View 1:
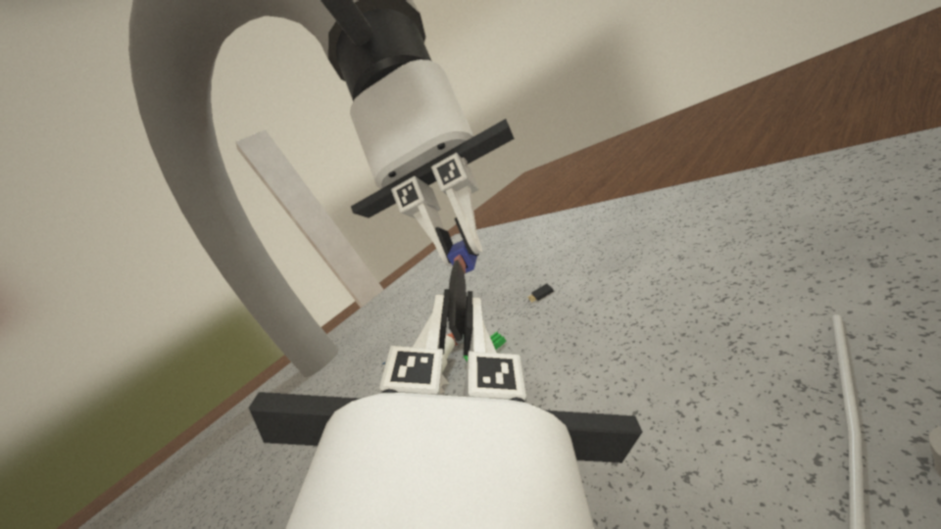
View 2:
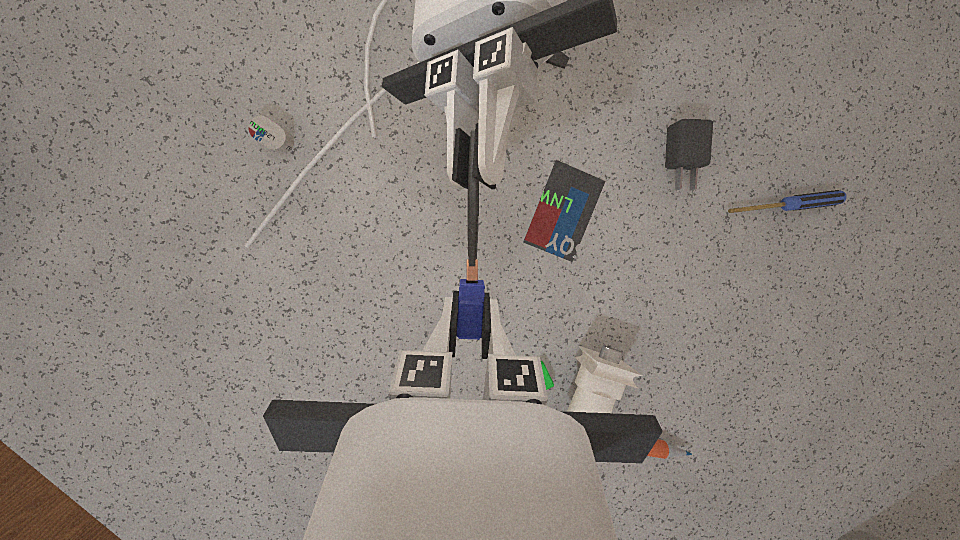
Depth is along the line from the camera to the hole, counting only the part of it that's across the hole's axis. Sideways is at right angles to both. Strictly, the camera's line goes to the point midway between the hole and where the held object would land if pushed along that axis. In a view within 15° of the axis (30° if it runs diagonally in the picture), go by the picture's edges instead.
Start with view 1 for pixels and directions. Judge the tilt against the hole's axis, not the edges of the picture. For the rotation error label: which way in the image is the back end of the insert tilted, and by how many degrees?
Right, 8°

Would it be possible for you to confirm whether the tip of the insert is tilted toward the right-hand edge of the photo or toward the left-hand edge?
It is tilted toward the left-hand edge.

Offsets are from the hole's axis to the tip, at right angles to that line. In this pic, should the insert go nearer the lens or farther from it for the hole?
Farther

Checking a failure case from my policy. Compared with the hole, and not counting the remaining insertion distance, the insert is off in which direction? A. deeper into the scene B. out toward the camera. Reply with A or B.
B

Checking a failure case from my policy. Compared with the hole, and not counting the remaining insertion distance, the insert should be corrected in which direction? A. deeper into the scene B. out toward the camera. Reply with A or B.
A

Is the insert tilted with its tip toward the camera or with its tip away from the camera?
It's tilted 4° with its tip toward the camera.

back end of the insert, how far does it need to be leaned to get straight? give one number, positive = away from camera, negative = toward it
-4°

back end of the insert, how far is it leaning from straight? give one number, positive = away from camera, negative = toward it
+4°

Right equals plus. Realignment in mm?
1 mm
